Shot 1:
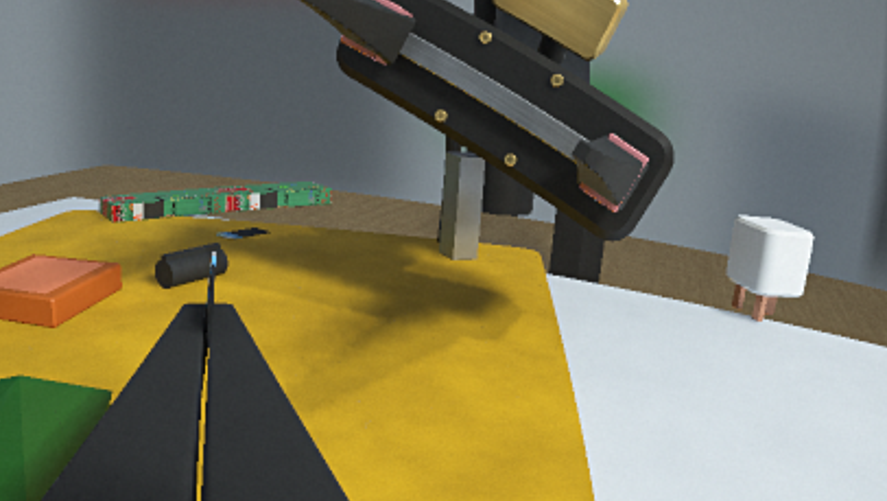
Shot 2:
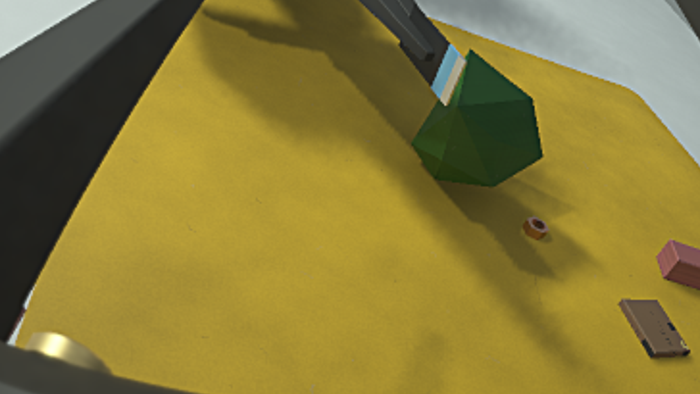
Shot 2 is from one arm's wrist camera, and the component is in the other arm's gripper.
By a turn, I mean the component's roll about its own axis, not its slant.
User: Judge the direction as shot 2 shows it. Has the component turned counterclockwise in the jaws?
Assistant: yes
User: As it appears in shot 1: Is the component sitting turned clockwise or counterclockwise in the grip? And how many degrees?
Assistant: clockwise, 7 degrees
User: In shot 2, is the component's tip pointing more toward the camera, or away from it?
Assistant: toward
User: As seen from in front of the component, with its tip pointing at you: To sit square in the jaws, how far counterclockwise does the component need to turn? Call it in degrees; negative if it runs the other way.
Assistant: -7
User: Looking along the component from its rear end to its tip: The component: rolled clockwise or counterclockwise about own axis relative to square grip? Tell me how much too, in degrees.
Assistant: clockwise, 7 degrees
